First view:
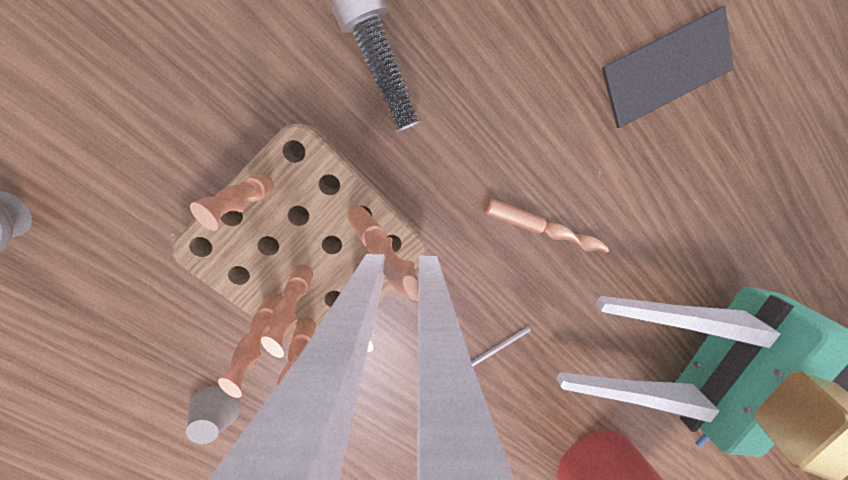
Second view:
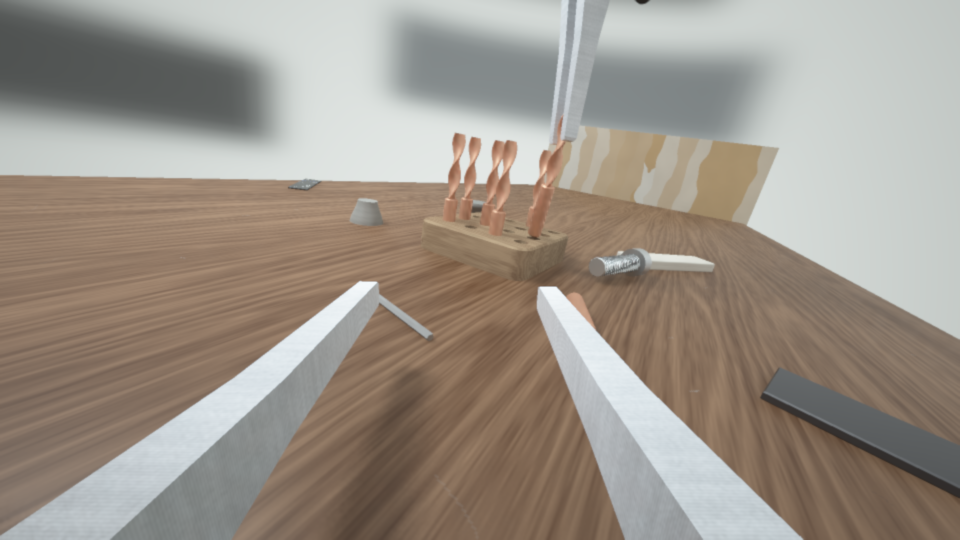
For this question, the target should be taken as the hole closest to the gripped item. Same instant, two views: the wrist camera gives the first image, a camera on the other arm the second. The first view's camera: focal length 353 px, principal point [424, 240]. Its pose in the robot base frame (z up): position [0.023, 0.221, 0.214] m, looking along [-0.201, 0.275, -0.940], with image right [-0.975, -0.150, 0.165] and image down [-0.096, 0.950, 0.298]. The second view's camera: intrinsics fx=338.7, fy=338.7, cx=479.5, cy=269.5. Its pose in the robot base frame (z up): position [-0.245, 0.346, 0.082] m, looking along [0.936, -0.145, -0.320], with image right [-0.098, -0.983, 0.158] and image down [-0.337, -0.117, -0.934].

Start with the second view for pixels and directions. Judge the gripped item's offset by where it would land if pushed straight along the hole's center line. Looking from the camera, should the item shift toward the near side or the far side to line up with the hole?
Near side

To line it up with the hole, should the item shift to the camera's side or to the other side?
the camera's side

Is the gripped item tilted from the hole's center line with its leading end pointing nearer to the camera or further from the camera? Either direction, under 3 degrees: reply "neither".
further

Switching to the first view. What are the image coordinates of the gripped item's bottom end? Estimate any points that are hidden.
[357, 215]

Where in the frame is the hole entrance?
[362, 215]

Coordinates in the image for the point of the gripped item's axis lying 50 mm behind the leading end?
[379, 244]

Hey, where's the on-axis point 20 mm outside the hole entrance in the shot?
[362, 225]

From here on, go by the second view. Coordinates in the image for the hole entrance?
[533, 238]

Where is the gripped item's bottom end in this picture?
[533, 235]

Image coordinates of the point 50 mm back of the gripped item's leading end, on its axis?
[551, 174]

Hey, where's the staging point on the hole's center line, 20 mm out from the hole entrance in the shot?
[538, 214]

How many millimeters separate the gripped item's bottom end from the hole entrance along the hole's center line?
2 mm

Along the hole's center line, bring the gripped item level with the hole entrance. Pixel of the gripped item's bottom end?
[533, 237]

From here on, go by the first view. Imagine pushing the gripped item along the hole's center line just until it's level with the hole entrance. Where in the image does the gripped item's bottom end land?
[357, 214]
